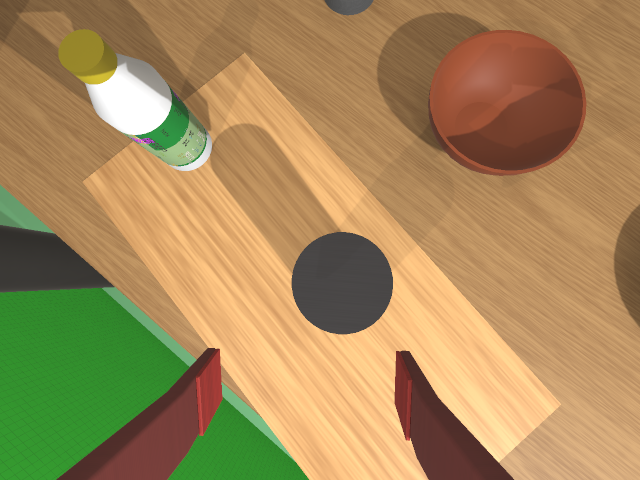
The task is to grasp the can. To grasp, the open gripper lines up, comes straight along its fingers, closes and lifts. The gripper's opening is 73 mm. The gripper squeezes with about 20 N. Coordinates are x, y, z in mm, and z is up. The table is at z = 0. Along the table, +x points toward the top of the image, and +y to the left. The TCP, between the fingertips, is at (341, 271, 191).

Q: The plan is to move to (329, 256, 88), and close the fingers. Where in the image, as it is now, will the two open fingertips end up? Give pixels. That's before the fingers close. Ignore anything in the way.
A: (289, 348) and (388, 349)

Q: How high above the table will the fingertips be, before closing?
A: 88 mm

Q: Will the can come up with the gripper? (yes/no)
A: no

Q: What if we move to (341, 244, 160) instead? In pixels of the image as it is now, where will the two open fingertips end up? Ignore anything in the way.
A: (294, 356) and (437, 358)

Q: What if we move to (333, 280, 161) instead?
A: (223, 372) and (366, 375)

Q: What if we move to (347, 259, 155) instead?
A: (268, 342) and (405, 344)
